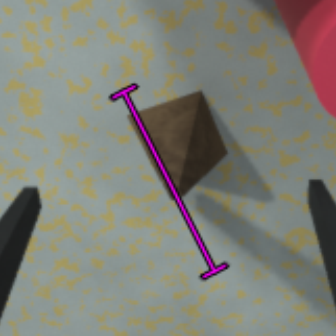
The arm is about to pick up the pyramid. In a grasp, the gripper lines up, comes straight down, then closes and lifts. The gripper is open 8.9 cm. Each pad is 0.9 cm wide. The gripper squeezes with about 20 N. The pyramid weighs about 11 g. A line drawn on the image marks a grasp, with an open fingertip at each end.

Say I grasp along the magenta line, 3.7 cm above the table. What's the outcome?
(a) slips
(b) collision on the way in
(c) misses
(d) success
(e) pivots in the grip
d
